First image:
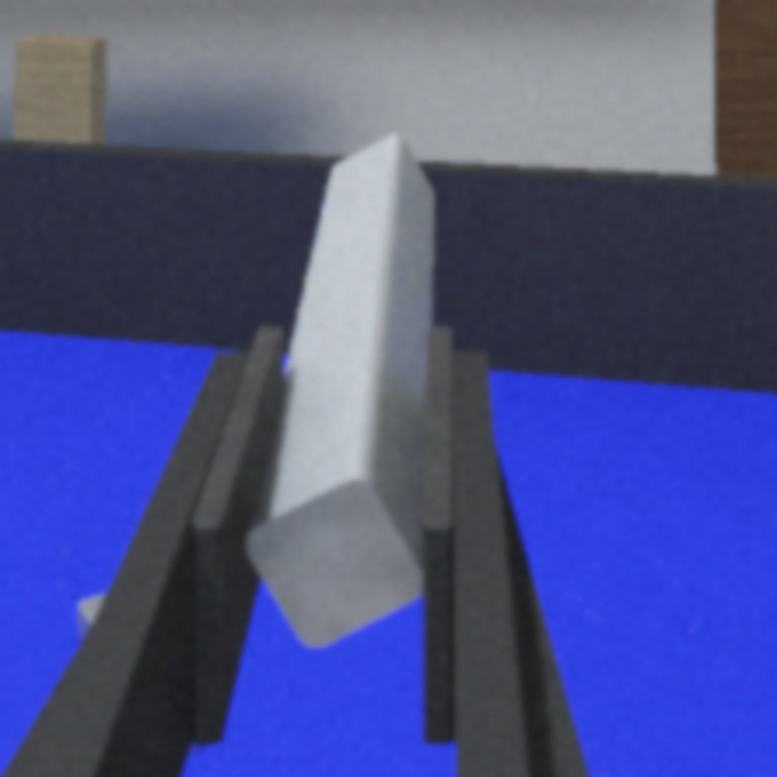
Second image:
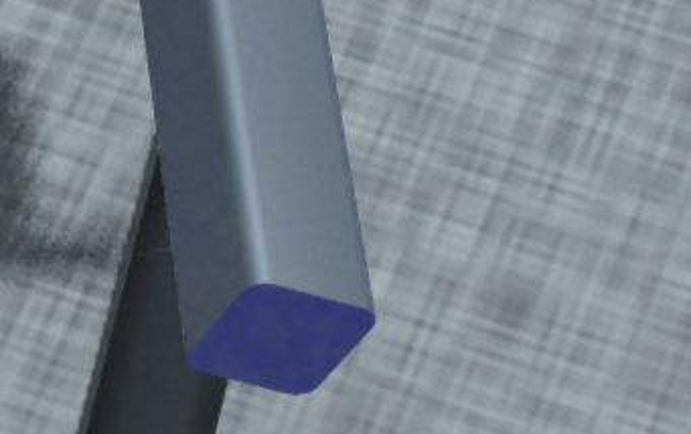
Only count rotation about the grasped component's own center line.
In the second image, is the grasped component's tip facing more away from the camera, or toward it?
Toward
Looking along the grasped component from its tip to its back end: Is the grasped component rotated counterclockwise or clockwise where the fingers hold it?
Clockwise
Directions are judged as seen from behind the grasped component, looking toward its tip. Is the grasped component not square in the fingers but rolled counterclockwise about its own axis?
Yes
